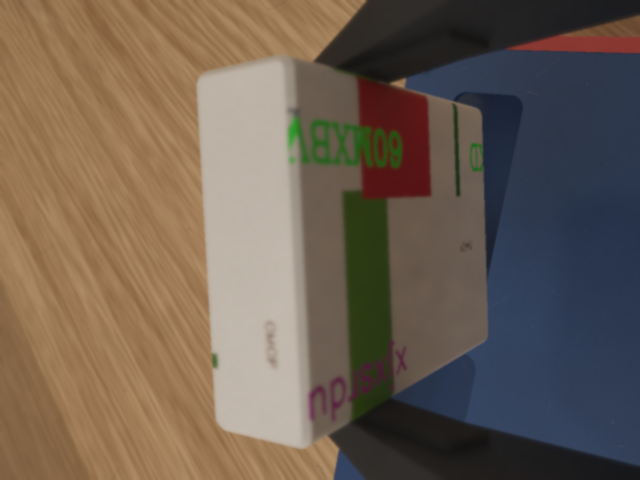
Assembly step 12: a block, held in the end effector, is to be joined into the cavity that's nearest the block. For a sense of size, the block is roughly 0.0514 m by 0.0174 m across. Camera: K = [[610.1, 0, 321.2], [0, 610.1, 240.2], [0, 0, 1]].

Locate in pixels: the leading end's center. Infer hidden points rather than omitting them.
(448, 226)
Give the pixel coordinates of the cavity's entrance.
(469, 191)
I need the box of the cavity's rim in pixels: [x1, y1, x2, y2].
[418, 90, 525, 295]
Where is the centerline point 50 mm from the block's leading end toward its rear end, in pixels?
(322, 244)
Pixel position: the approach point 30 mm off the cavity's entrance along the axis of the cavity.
(415, 184)
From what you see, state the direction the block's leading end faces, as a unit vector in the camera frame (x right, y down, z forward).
[0.57, -0.08, 0.82]
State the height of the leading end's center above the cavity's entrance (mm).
35.7 mm
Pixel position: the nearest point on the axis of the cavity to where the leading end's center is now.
(403, 183)
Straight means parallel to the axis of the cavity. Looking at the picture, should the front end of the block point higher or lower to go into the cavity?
lower
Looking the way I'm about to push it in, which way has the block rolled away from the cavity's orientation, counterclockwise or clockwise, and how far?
Counterclockwise, 13°.
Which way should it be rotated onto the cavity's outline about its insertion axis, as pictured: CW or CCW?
CW
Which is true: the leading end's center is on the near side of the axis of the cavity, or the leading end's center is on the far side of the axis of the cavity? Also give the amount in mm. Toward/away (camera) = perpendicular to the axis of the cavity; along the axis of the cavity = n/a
Near side, 12.8 mm
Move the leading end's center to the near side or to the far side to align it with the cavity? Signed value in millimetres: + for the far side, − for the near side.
12.8
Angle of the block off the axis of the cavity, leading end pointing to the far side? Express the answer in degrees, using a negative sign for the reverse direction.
4
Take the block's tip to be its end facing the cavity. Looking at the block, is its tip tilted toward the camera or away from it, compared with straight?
away
